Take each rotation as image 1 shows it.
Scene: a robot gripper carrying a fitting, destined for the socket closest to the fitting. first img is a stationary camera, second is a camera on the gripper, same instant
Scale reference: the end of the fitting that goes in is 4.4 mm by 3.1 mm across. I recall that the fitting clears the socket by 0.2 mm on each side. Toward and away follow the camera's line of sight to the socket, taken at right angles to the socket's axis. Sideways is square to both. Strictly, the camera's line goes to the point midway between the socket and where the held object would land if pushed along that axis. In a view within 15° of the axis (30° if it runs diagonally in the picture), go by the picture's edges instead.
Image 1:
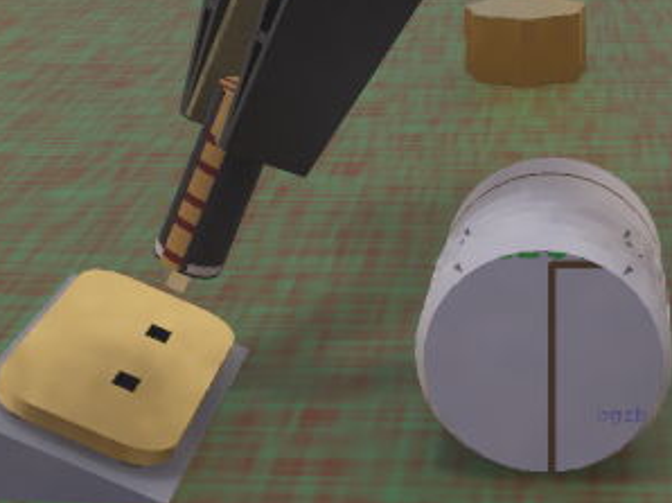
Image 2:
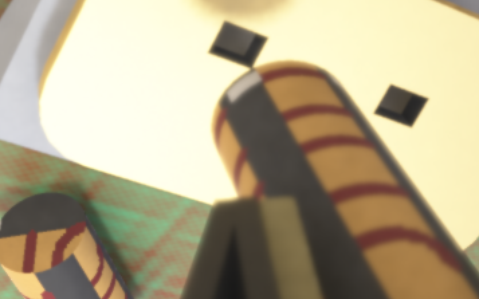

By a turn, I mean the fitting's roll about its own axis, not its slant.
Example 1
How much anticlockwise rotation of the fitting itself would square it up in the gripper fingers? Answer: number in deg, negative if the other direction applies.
29.9
